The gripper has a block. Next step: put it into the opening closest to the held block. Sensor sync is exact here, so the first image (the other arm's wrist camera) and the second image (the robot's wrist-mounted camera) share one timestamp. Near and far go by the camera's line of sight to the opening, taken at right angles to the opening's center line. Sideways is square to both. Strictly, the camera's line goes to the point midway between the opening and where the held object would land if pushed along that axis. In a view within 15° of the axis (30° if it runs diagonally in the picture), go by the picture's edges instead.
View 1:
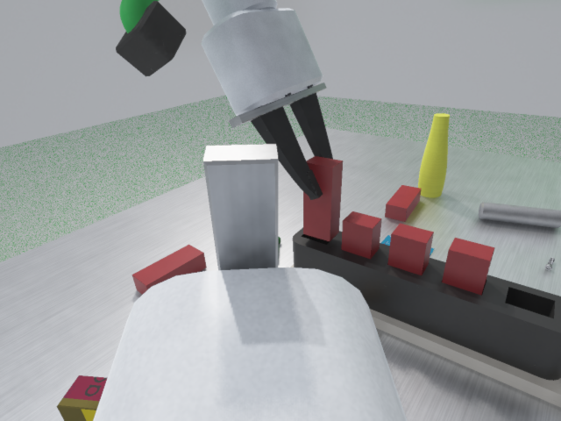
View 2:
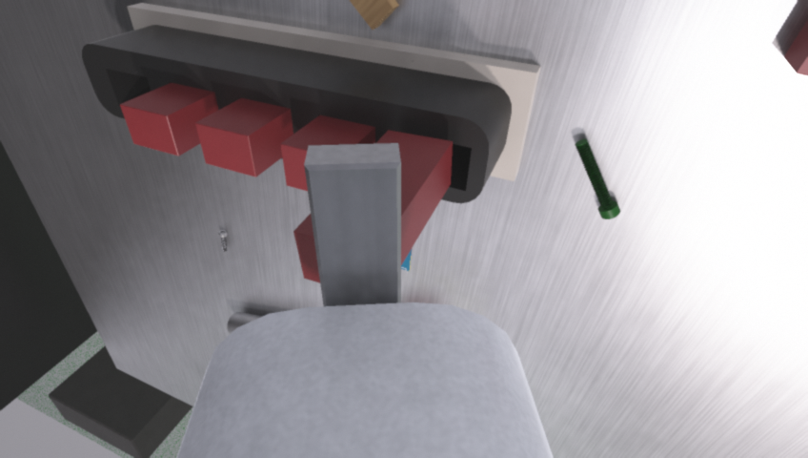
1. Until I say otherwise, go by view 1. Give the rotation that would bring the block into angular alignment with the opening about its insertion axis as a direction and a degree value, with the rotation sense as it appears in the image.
clockwise 3 deg
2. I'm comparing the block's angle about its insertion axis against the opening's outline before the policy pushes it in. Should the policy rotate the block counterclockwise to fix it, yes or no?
No.
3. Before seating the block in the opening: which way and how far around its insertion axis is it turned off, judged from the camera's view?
counterclockwise 3°
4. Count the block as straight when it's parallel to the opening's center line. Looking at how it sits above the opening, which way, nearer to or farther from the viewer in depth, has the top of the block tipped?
Away from the viewer
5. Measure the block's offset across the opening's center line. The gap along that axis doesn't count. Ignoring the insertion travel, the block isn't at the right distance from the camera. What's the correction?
Move it farther from the camera.
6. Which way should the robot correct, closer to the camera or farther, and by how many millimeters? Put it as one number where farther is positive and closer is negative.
+6.7 mm
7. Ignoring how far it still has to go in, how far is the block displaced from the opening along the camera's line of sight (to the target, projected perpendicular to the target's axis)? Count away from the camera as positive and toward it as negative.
-6.7 mm
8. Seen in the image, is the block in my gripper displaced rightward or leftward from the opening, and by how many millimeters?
Rightward, 2.1 mm
